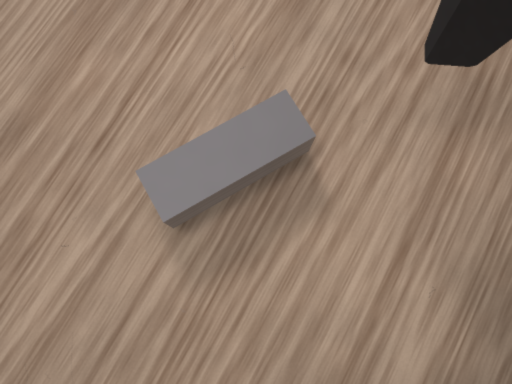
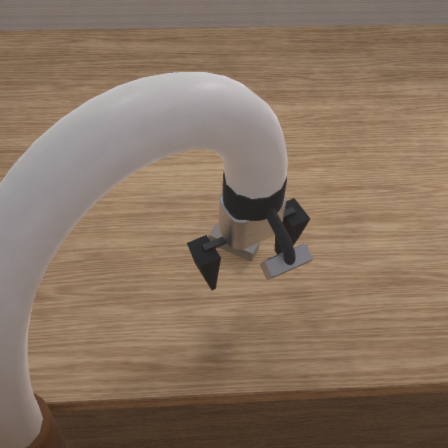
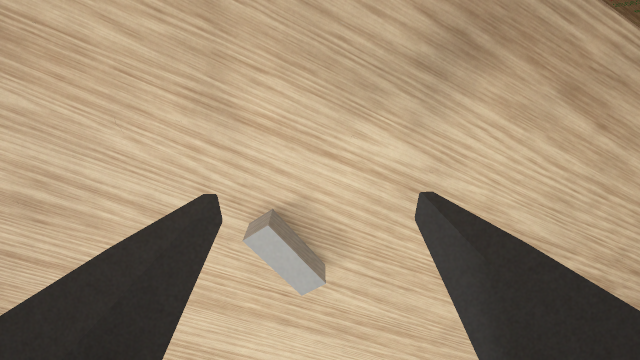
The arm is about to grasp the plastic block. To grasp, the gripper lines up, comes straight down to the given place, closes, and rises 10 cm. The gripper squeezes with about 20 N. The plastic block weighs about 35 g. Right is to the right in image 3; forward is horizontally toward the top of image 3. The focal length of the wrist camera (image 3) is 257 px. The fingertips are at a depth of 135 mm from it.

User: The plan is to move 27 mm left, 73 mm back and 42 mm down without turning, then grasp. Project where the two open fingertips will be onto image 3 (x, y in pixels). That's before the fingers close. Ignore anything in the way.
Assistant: [219, 255] and [348, 253]

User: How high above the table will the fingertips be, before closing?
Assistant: 15 mm

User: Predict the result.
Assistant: It's held firmly, and lifts cleanly.
